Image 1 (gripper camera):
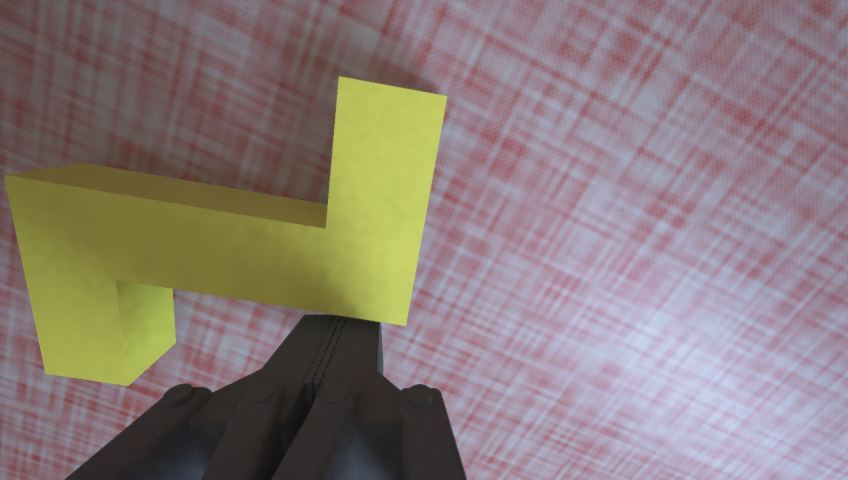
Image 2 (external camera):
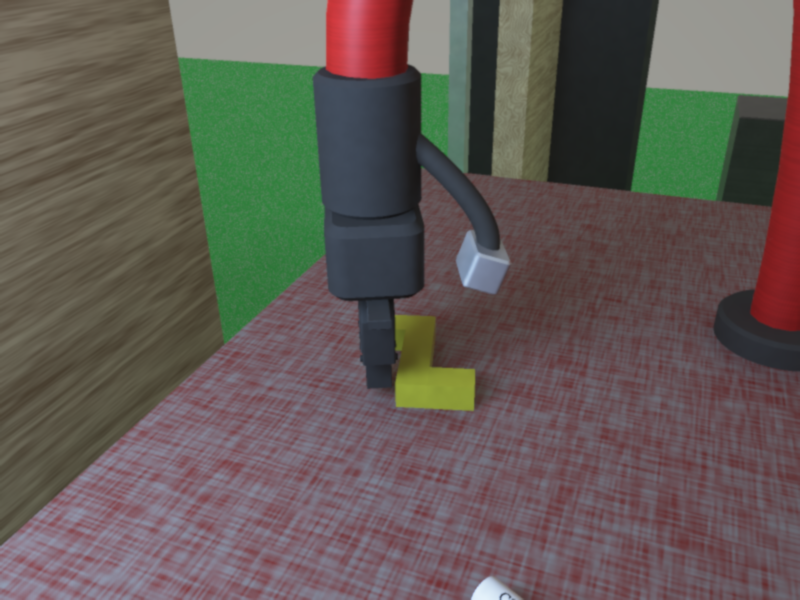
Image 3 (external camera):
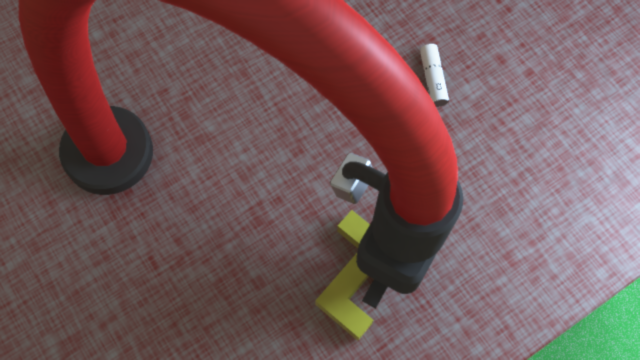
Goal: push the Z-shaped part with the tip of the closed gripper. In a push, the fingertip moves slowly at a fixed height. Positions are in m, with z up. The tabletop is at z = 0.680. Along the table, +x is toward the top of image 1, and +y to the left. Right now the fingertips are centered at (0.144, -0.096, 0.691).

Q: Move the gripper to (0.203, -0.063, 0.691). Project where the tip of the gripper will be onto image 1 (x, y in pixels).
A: (176, 114)

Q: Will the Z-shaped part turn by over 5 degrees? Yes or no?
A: Yes
